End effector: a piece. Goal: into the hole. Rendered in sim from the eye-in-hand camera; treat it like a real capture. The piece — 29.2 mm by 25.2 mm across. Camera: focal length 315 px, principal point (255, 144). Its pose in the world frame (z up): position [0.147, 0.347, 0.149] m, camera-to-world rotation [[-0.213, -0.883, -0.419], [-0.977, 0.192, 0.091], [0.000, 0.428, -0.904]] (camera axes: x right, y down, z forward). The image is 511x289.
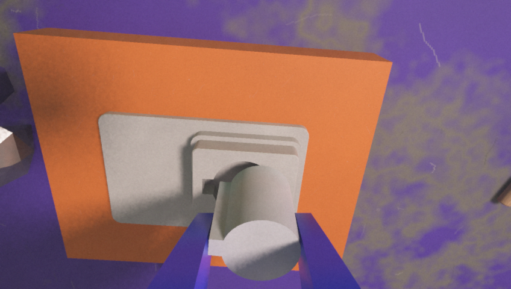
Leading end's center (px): (259, 192)
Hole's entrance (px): (243, 189)
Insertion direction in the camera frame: [0.00, -0.43, 0.90]
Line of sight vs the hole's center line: 33 deg
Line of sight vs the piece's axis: 34 deg
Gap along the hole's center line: 0.9 mm
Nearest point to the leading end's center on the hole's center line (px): (243, 190)
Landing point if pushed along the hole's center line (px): (259, 191)
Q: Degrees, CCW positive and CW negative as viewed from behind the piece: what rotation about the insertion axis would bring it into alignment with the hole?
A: 3°
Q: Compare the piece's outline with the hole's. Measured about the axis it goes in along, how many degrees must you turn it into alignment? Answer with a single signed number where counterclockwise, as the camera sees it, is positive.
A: +3 degrees
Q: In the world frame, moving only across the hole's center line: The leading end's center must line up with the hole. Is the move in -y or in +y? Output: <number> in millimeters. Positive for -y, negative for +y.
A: -6.3
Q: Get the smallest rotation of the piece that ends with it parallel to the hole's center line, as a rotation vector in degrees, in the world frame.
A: [0, 0, 0]
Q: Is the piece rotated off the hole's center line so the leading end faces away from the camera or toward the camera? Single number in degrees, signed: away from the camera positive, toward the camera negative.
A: 0
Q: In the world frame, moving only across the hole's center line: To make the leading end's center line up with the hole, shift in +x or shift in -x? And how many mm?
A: +x, 2.4 mm
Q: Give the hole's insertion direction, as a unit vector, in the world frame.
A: [0.00, 0.00, -1.00]
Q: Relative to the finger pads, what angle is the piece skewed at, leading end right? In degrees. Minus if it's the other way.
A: 0
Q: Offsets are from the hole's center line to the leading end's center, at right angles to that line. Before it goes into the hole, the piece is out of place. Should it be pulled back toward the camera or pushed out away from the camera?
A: Pulled back
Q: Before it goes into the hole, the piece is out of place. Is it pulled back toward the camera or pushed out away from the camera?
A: Pushed out
